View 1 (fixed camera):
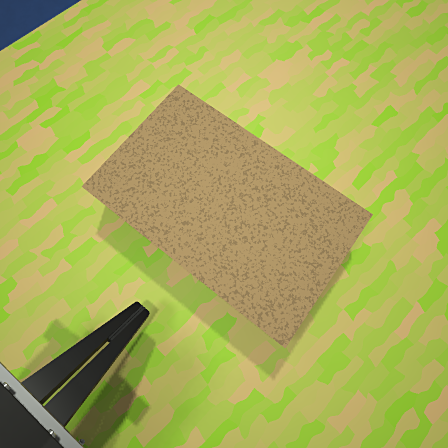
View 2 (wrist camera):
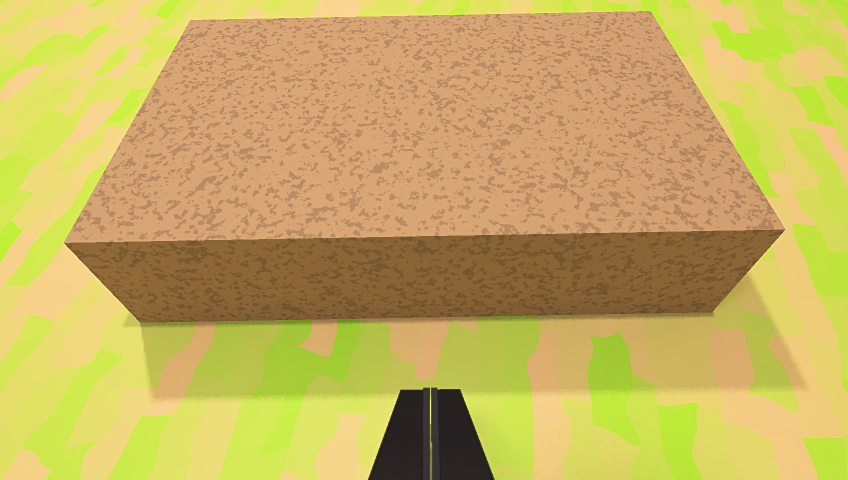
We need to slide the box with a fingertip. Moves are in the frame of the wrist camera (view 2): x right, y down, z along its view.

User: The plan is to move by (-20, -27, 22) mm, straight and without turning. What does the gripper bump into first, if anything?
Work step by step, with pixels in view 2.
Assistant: Path of the gripper's tip: (430, 400) to (359, 283)
Height above the table: 38 mm to 38 mm
Nothing is in the way.
Answer: Nothing
